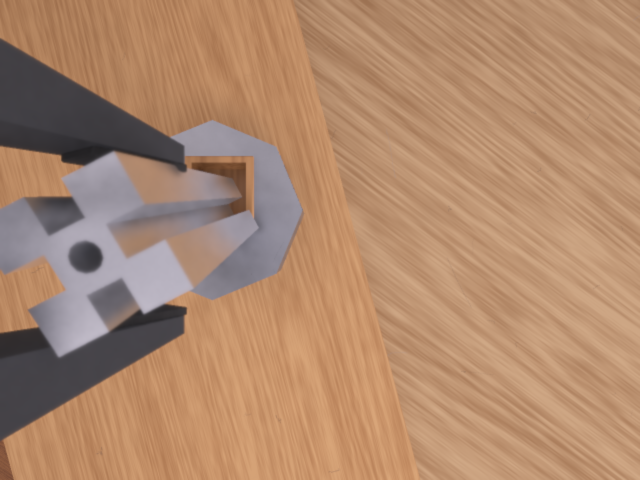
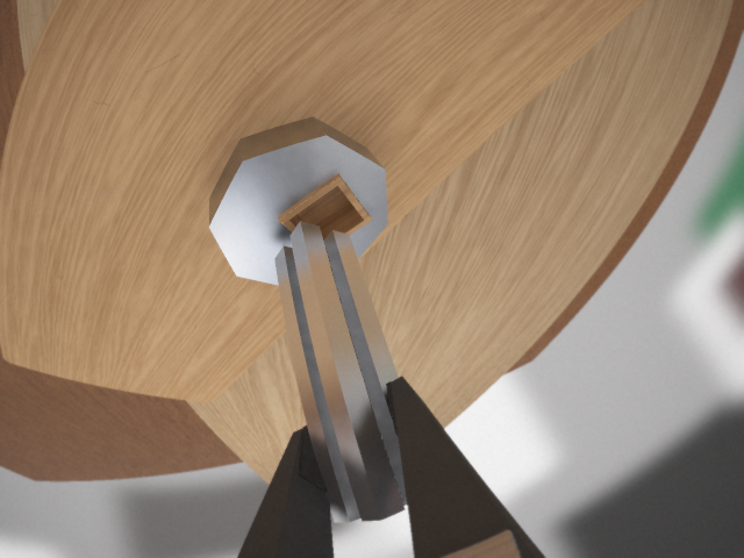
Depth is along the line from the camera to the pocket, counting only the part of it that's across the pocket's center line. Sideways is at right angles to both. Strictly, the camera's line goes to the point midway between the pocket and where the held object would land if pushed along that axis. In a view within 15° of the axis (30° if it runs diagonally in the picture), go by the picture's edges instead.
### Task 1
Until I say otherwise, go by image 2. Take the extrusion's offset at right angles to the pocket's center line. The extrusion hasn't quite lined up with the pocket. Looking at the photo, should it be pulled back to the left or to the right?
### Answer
It should be pulled back to the right.
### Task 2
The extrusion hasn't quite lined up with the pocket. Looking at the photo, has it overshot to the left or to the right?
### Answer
It has overshot to the left.
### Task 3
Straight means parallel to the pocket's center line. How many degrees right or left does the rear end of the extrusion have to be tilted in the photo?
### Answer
6° right.
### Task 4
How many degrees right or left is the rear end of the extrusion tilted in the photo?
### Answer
6° left.
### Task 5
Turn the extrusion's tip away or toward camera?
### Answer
away
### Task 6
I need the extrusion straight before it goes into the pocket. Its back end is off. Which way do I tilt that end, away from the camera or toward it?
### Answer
Toward the camera.
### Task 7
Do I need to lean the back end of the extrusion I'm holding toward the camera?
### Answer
Yes.
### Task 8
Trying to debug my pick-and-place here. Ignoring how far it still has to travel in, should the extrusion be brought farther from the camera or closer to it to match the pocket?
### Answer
Closer
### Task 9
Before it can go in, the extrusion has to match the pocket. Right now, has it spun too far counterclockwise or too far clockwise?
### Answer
counterclockwise
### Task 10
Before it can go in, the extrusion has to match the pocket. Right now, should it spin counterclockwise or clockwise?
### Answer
clockwise
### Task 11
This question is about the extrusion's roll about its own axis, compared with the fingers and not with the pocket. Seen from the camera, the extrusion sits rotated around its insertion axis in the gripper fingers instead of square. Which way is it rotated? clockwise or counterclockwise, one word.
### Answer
counterclockwise
